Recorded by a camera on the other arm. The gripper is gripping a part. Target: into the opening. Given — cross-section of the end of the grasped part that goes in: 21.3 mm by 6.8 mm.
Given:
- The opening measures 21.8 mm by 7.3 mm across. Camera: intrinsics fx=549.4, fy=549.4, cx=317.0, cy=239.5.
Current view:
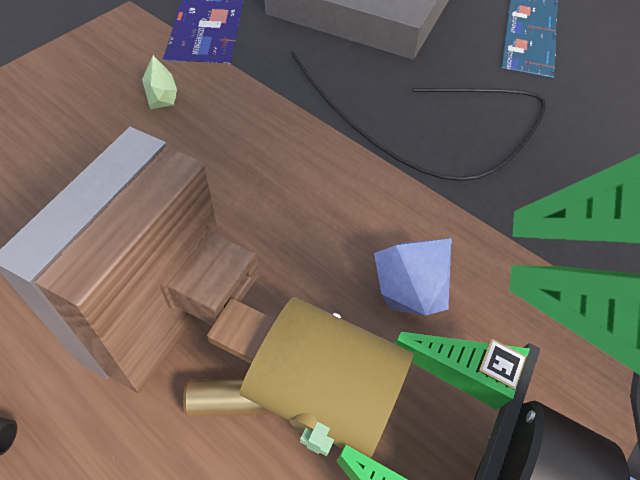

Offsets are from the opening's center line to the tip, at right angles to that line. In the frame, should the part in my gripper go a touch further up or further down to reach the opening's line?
up
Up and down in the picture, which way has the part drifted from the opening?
Down
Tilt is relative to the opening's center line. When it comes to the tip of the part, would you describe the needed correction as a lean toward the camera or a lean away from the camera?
Away
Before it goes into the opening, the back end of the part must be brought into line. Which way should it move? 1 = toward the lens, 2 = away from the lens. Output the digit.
1
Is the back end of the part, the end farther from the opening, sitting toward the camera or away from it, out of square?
Away from it
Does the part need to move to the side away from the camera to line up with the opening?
Yes
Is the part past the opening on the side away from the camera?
No
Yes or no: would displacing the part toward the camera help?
No
